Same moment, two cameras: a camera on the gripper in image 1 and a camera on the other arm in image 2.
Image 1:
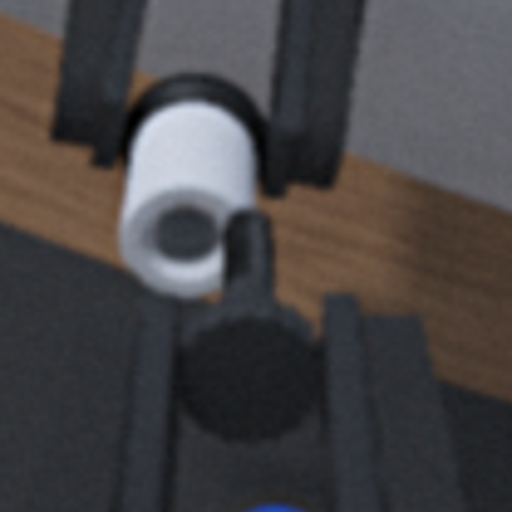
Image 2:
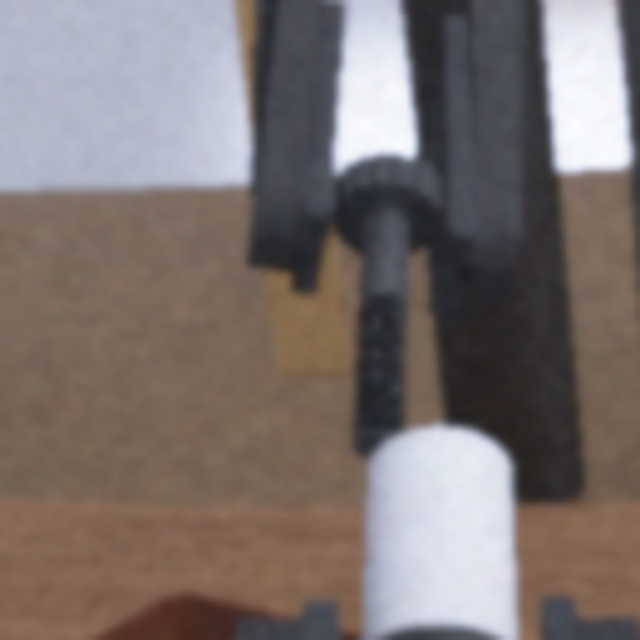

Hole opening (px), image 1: (186, 241)
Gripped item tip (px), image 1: (248, 227)
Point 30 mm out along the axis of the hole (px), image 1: (169, 437)
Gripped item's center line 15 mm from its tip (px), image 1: (248, 303)
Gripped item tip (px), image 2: (377, 447)
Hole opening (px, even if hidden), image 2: (439, 469)
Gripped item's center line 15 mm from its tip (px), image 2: (383, 300)
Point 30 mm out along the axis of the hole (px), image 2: (438, 208)
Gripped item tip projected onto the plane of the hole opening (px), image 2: (377, 450)
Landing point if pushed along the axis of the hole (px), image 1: (248, 226)
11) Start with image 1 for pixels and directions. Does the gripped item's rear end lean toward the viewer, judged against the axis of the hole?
Yes
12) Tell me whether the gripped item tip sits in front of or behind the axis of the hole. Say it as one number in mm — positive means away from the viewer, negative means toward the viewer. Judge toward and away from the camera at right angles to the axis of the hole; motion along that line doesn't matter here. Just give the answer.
-1.6
